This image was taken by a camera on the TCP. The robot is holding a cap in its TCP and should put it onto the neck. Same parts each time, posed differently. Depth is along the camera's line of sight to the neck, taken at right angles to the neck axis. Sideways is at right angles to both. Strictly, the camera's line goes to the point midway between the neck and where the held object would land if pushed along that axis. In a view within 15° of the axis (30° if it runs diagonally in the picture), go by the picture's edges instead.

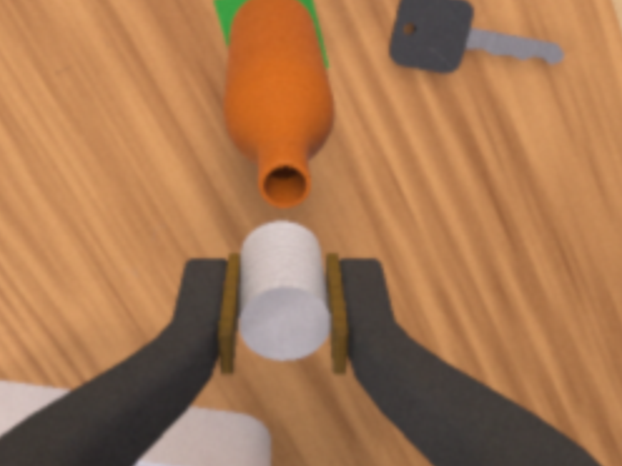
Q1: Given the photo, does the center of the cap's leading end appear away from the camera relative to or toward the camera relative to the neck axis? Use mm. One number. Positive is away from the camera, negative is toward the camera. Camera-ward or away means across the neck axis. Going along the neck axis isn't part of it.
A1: 1
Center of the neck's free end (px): (285, 185)
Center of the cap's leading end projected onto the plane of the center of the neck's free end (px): (276, 189)

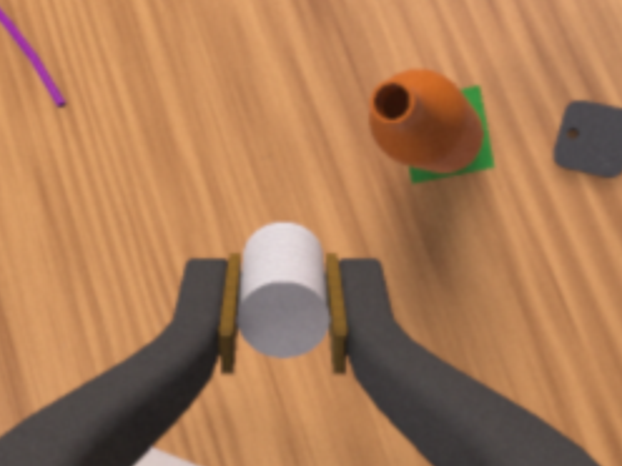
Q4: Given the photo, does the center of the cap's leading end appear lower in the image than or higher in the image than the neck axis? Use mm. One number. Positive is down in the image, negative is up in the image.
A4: 32
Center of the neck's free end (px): (392, 101)
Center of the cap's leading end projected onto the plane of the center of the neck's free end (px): (353, 239)

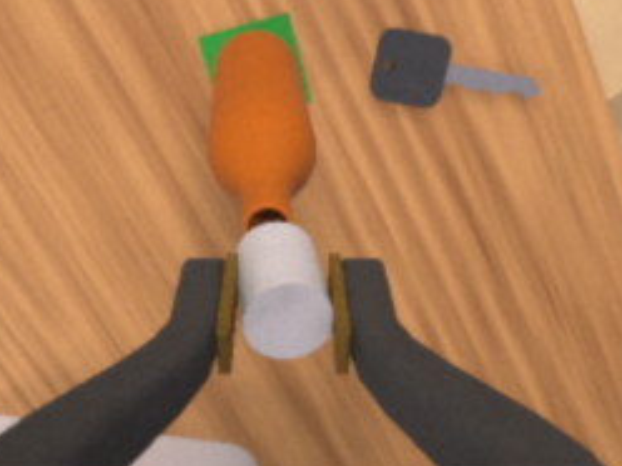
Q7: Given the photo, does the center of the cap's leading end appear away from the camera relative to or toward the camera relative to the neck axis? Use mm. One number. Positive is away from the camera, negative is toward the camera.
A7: -7
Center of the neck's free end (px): (268, 226)
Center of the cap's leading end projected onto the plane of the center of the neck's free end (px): (269, 193)

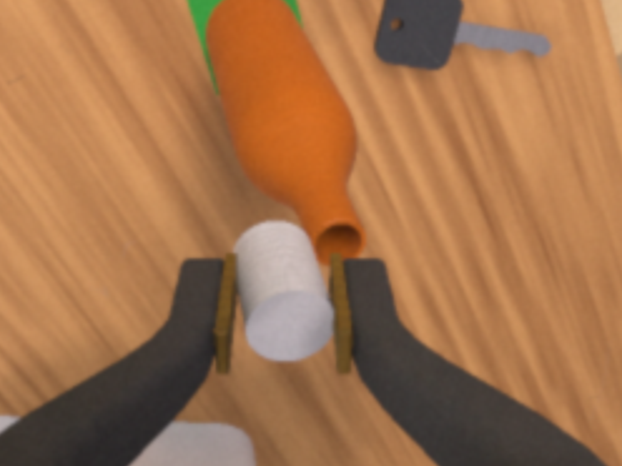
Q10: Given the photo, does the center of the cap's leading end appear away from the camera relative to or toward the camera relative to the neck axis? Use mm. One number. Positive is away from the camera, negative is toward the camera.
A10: -6
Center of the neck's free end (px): (338, 243)
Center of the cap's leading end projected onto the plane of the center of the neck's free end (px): (267, 239)

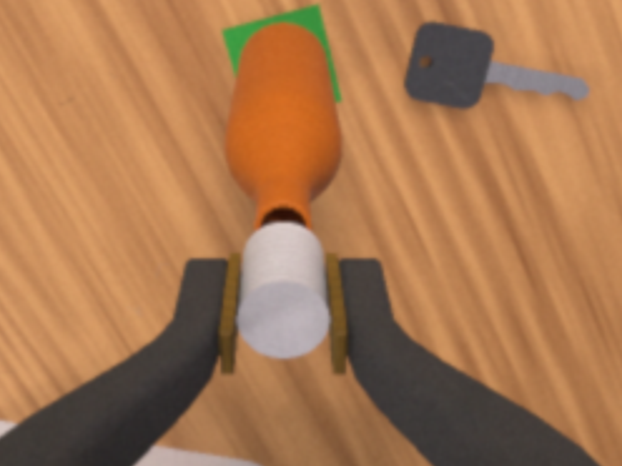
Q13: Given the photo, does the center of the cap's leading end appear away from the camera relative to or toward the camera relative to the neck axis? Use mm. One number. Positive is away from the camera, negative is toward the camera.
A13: 0
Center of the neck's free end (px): (283, 227)
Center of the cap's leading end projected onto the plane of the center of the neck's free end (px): (283, 227)

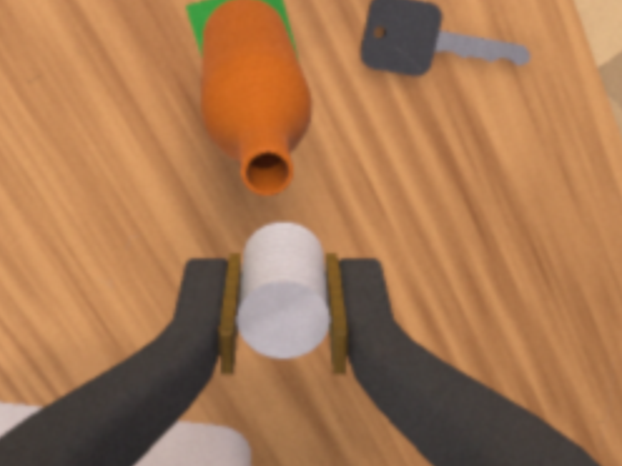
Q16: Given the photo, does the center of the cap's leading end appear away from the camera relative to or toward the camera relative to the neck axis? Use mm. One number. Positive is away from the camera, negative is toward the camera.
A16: 5
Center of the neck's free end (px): (267, 172)
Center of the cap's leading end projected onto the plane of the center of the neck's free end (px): (272, 193)

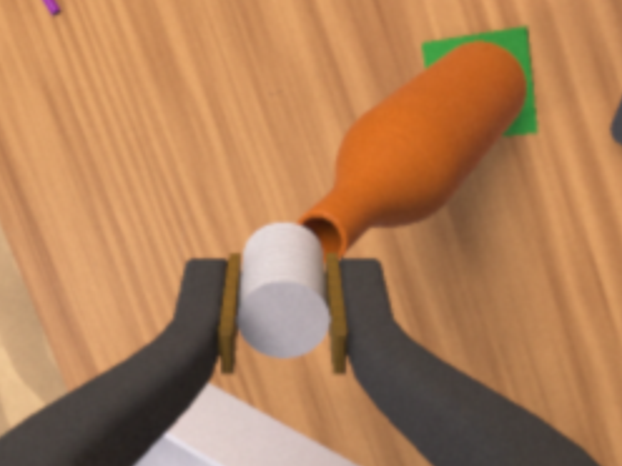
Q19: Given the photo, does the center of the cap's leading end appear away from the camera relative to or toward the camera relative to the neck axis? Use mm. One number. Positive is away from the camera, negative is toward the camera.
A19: 0
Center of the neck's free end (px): (320, 237)
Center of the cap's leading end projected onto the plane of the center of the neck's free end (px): (311, 231)

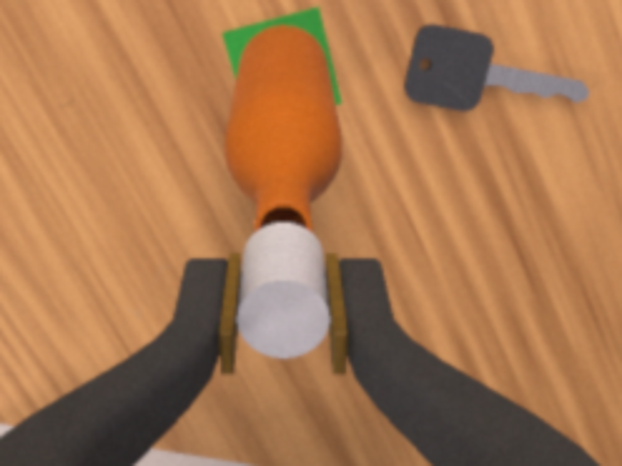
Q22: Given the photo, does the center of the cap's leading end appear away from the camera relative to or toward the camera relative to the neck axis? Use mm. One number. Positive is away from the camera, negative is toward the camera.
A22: 0
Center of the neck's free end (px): (283, 227)
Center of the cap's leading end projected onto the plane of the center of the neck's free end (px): (283, 228)
